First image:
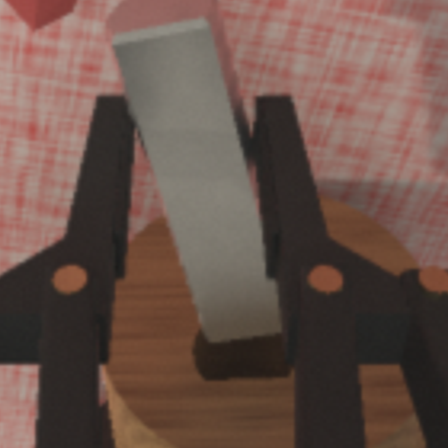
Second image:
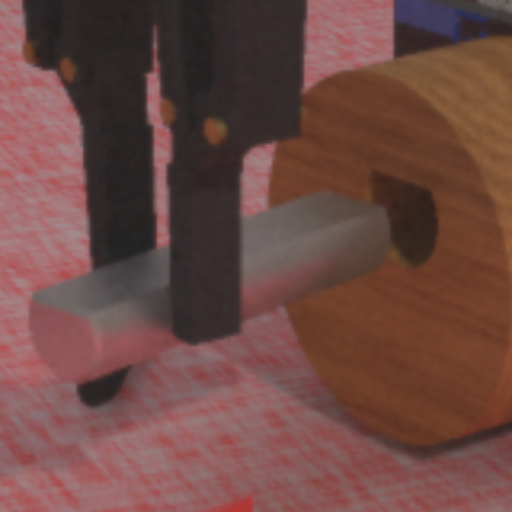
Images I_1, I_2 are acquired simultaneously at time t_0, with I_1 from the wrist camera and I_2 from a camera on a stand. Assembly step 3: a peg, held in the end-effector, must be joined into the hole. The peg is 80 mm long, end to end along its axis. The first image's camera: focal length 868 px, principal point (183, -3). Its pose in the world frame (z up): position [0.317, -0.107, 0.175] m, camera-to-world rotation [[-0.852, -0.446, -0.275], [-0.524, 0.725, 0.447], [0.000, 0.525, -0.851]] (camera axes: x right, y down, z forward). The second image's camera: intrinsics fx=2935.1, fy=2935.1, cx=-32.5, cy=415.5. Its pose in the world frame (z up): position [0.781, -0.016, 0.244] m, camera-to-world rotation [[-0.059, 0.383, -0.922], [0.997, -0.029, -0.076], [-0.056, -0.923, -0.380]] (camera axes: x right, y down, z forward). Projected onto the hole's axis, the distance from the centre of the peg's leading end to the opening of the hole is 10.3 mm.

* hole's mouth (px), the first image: (244, 350)
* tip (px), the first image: (248, 317)
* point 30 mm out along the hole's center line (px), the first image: (241, 255)
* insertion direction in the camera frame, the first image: [0.06, 0.85, 0.52]
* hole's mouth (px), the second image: (401, 213)
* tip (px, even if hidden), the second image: (356, 224)
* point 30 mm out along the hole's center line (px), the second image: (281, 245)
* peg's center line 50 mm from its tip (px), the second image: (178, 289)
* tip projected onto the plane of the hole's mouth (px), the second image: (397, 213)
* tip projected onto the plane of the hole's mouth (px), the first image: (249, 348)

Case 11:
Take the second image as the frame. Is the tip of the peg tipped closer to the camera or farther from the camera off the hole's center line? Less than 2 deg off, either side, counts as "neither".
farther

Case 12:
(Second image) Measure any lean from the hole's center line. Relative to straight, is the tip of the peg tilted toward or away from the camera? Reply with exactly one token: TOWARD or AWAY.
AWAY

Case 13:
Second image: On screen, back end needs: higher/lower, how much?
Higher, 4°

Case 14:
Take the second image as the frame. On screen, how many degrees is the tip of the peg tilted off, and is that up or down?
4°, up

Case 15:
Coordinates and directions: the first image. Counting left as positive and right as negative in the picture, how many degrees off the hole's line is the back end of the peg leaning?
10°

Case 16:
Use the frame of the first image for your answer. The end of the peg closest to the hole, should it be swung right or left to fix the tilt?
It should be swung left.
